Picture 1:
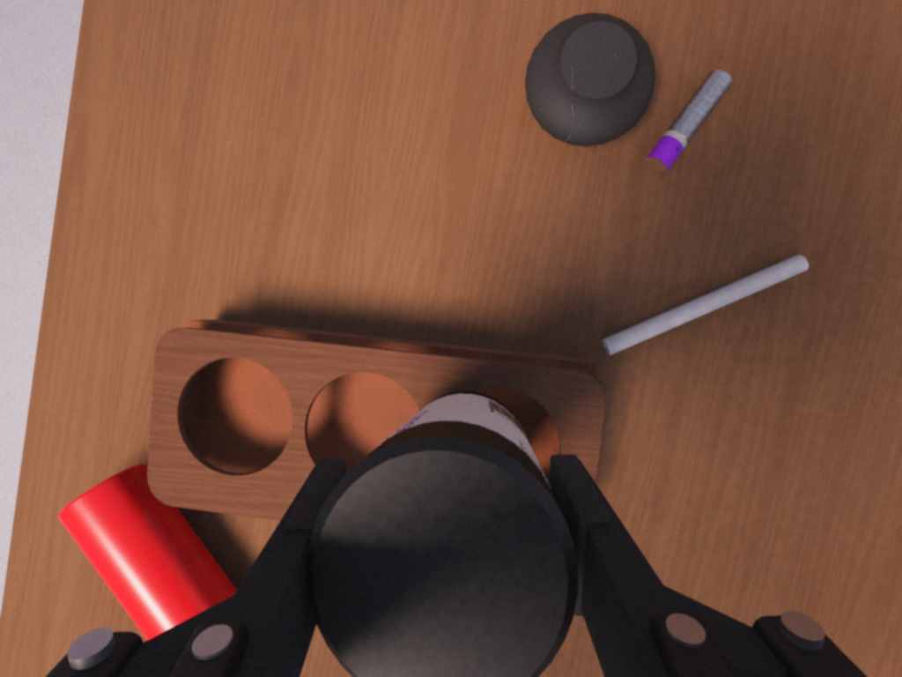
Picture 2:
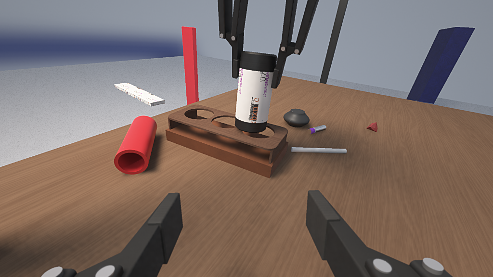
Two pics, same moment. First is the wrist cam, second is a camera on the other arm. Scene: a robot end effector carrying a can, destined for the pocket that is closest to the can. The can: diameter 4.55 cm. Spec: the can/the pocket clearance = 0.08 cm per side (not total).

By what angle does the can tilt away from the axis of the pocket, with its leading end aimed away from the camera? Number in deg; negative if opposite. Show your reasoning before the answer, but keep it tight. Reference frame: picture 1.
Leading end at (466, 451)
50 mm back along its center line: (457, 489)
If it were straight, that would be at (457, 507)
The difference has a component of 16.8 px towards the camera
At about 3.64 px/mm, that's 16.8 / 3.64 = 4.6 mm
Its back end leans asin(4.6 / 50) = 5° that way, so its leading end points away from the camera
Answer: 5
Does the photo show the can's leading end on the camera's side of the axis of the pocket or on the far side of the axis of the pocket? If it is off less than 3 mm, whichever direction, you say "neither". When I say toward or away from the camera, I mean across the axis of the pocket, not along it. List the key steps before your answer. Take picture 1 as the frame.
Picture 1: leading end at (466, 451), pocket at (498, 448)
Picture 2: leading end at (250, 127), pocket at (258, 130)
Let g be the gap along the axis, d the offset away from picture 1's camera, and s the offset to the right in picture 1
s ≈ -12.0 mm
In picture 1 it looks 0.0 mm out along the axis: 0.29 g + 0.95 d + 0.11 s = 0.0
In picture 2 it looks 3.1 mm out along the axis: 0.9 g - 0.42 d - 0.13 s = 3.1
Solving: g = 2.1 mm, d = 0.8 mm
Answer: neither
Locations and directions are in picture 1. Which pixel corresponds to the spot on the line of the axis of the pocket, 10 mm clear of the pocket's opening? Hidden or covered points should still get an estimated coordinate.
(498, 457)
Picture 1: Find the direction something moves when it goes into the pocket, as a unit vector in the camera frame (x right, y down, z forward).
[0.07, -0.05, 1.00]
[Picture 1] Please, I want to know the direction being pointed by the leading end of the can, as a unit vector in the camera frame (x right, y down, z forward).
[0.07, 0.04, 1.00]
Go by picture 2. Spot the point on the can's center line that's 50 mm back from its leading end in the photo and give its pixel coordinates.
(254, 92)
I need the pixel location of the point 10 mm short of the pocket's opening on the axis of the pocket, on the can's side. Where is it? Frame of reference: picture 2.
(258, 124)
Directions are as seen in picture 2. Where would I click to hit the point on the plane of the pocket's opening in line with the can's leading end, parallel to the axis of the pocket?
(250, 128)
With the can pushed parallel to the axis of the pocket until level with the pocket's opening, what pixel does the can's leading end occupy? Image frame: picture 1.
(466, 449)
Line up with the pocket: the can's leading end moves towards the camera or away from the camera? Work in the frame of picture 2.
towards
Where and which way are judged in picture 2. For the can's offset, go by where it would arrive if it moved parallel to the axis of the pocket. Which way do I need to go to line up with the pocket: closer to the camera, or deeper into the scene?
Closer to the camera.
